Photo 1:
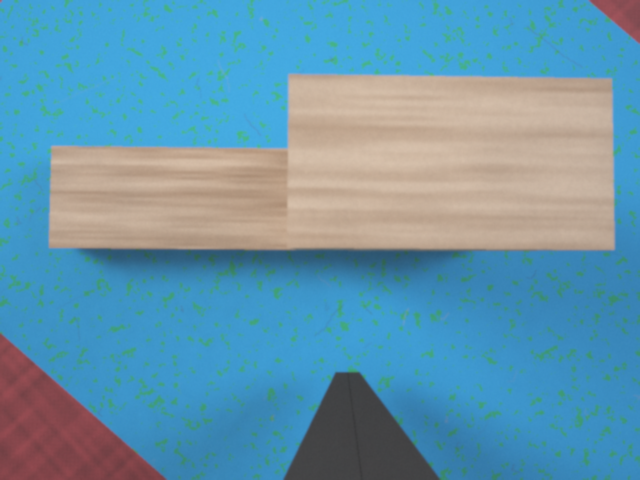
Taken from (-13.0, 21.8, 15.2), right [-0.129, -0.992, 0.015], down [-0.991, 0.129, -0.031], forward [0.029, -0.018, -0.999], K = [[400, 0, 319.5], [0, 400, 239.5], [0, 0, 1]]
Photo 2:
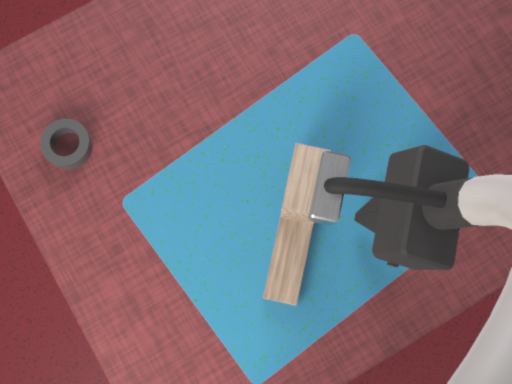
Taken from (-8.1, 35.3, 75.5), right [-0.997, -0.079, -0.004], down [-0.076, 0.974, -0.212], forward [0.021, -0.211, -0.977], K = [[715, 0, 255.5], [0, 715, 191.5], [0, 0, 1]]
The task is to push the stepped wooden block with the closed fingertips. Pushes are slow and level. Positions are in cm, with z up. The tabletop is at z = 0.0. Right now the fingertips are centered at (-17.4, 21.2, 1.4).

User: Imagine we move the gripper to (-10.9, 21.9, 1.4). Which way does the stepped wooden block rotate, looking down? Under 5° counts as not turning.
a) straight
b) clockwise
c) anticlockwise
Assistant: b

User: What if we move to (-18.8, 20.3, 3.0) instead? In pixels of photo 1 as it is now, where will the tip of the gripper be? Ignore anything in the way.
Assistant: (385, 437)

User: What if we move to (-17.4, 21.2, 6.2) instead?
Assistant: (364, 448)

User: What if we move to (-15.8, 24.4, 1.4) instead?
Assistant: (247, 344)

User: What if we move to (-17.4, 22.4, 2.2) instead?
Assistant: (311, 392)
